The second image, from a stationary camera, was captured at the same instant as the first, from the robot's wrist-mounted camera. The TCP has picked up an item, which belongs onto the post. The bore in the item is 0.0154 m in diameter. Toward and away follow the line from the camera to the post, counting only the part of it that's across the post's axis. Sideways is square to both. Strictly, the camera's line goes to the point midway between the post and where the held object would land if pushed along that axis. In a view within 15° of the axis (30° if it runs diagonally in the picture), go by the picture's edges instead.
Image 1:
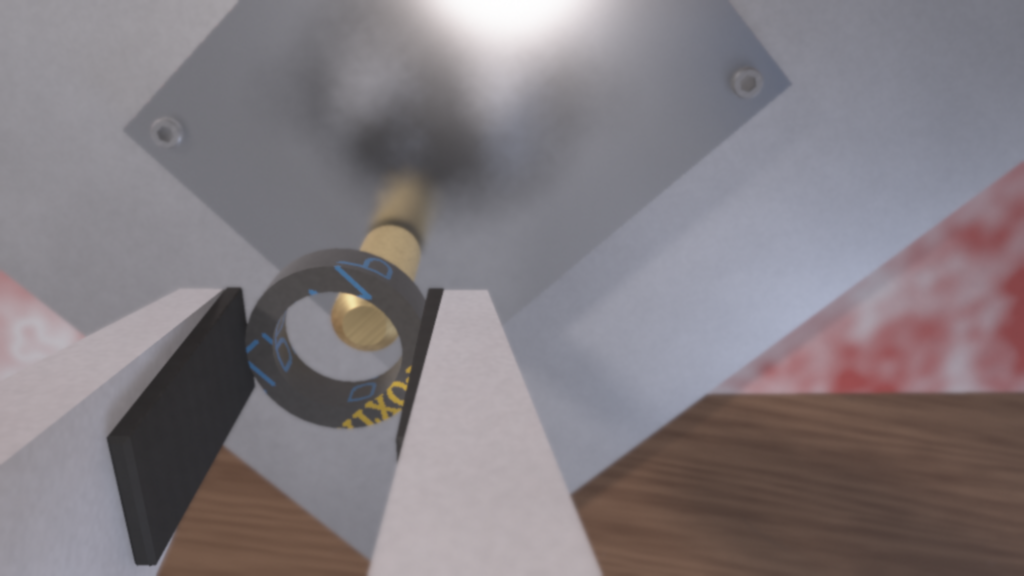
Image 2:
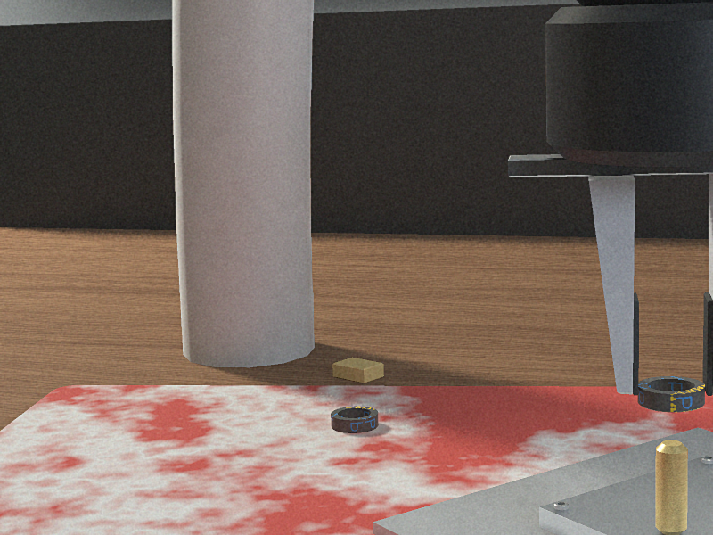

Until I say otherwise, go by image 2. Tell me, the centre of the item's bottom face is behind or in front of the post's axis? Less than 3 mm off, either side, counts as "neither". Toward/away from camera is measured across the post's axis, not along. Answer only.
behind
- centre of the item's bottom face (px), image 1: (347, 328)
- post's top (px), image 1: (364, 326)
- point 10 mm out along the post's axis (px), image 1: (352, 359)
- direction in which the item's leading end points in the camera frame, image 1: [0.00, -0.40, 0.92]
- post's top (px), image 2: (671, 443)
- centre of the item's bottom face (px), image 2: (671, 403)
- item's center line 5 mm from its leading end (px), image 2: (671, 388)
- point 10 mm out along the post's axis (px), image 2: (671, 413)
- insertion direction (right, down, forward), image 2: [0.04, 0.98, 0.18]
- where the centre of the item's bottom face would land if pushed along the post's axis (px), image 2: (670, 437)
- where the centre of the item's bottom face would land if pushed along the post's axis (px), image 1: (362, 290)
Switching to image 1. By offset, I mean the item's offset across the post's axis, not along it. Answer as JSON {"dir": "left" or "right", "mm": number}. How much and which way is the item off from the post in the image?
{"dir": "left", "mm": 2}
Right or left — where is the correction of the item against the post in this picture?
Right
